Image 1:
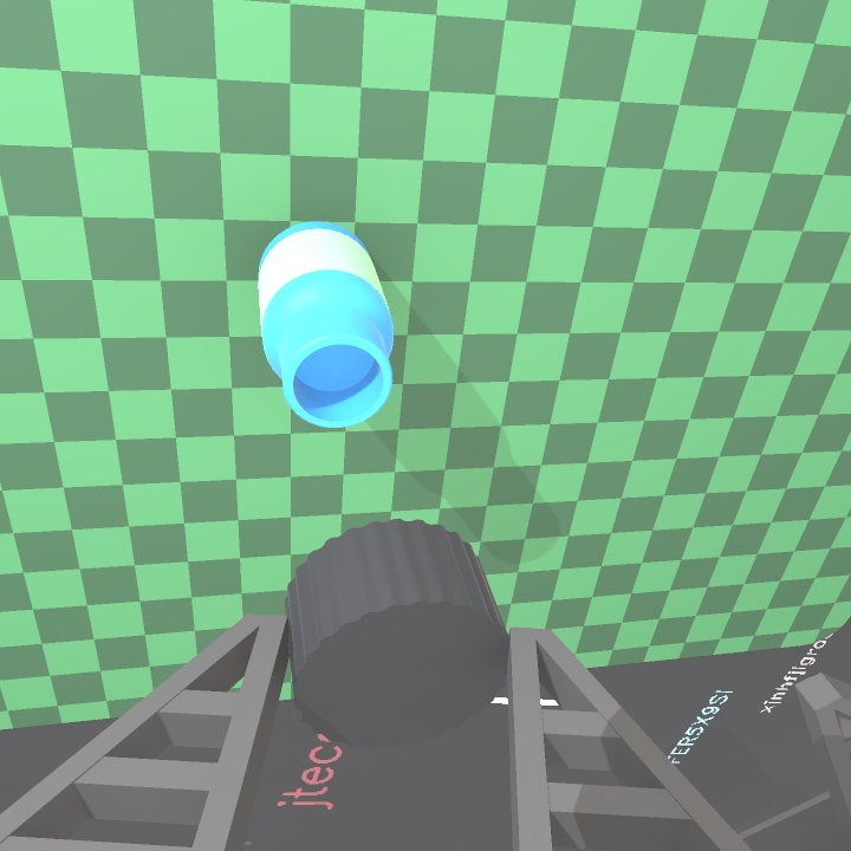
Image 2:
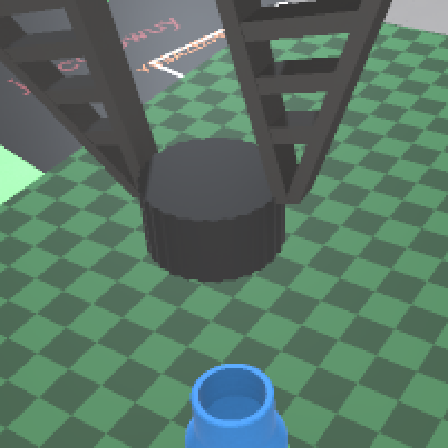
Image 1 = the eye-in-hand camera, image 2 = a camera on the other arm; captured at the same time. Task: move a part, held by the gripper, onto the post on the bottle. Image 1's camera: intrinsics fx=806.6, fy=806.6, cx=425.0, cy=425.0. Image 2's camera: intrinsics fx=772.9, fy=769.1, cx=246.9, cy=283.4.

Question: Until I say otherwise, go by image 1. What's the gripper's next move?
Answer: Shift the part 2.3 mm toward the camera. Then push it straight on.
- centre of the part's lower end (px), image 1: (385, 595)
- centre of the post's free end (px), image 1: (338, 384)
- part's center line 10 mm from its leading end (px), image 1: (402, 664)
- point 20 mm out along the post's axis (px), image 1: (354, 460)
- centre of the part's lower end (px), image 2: (215, 236)
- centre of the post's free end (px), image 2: (232, 393)
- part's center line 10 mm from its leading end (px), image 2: (212, 187)
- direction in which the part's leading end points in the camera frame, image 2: [0.03, 0.74, 0.67]
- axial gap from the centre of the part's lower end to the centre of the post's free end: 43.2 mm
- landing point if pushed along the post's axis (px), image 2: (230, 402)
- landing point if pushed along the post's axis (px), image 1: (343, 395)
